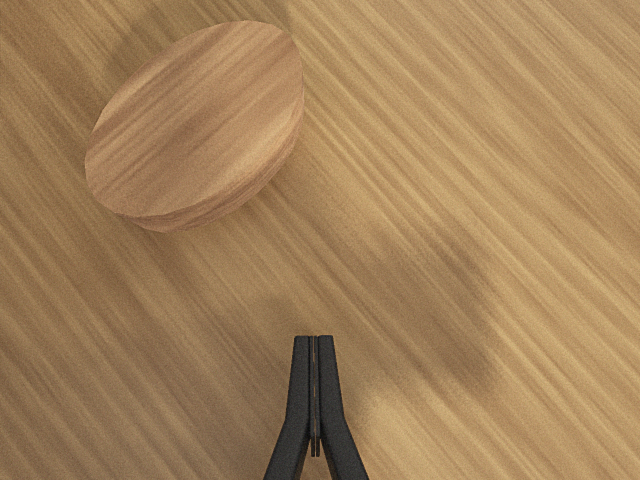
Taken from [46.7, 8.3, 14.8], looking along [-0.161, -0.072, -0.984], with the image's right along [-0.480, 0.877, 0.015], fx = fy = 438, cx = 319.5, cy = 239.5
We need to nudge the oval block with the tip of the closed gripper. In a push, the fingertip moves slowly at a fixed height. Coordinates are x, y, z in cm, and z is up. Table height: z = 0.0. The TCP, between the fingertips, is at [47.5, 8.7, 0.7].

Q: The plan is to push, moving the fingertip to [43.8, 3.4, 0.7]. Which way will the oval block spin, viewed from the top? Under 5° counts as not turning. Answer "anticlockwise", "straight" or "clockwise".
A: straight
